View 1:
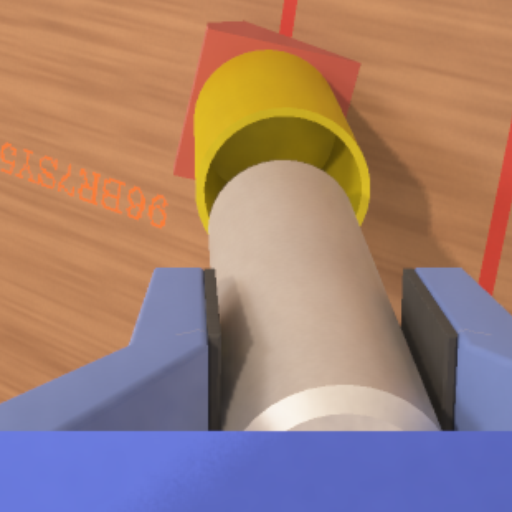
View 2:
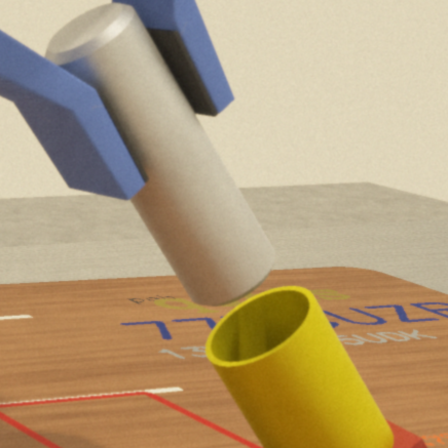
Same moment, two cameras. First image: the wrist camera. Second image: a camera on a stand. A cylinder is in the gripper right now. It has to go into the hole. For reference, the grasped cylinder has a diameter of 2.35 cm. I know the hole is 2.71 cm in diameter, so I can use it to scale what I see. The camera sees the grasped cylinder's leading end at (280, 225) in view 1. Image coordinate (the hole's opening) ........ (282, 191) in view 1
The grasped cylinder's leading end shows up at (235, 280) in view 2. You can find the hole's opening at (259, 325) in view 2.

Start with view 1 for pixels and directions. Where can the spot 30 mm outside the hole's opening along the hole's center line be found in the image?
(299, 260)
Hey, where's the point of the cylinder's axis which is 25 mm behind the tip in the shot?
(295, 290)
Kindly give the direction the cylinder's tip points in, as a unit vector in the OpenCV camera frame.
[0.00, -0.29, 0.96]
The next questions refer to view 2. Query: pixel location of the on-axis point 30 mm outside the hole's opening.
(202, 230)
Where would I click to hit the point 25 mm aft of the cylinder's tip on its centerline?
(187, 199)
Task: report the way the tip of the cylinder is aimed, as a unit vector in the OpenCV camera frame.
[0.48, 0.77, 0.41]
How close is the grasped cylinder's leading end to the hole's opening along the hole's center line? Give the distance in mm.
13.1 mm
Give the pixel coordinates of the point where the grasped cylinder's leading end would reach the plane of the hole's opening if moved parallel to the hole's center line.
(260, 321)
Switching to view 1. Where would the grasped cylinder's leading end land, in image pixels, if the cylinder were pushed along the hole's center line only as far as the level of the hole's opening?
(274, 197)
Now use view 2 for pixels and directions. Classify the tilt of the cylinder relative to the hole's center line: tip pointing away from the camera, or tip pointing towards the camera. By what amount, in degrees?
0°
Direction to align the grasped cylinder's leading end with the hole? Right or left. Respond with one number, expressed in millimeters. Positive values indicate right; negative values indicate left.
-0.6
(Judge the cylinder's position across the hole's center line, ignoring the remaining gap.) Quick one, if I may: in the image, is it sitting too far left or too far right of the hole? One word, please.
right
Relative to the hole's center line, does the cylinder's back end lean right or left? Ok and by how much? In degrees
0°
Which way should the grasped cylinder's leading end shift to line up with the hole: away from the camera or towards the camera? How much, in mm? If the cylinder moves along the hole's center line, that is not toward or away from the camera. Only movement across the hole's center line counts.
1.6 mm towards
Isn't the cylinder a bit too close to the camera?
No
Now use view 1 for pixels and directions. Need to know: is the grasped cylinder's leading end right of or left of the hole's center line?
Left
